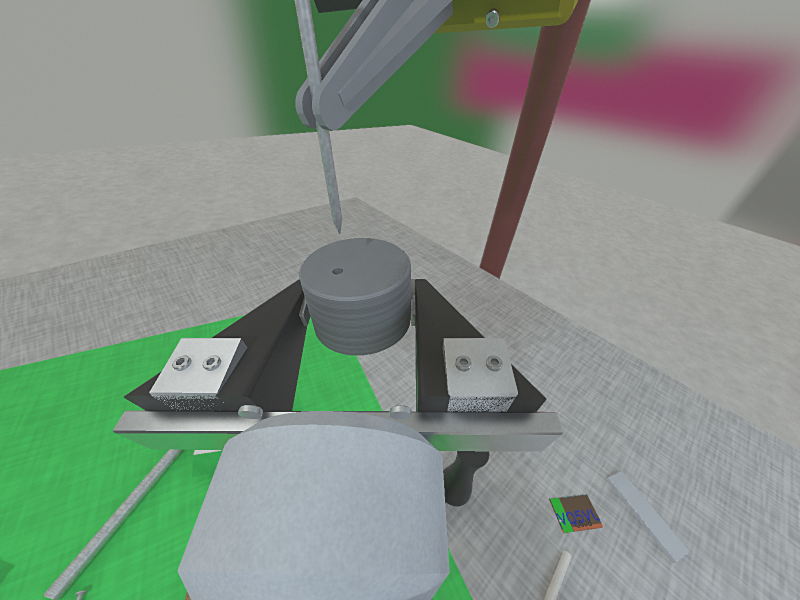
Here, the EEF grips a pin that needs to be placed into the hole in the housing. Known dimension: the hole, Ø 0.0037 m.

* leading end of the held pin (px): (339, 233)
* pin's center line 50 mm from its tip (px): (305, 17)
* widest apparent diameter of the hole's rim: 11 px
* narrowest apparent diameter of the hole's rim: 6 px
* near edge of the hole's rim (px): (338, 274)
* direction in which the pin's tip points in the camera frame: [0.01, 0.77, 0.64]
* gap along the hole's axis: 13.2 mm
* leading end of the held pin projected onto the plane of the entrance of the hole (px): (345, 268)
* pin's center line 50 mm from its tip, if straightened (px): (303, 17)
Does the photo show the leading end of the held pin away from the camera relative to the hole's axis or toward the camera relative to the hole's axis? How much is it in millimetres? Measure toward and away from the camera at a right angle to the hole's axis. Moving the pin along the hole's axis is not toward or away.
away, 1.0 mm
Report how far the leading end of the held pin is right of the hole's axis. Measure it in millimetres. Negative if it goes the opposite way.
2.7
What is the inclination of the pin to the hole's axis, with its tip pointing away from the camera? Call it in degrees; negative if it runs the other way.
0
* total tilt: 0 degrees
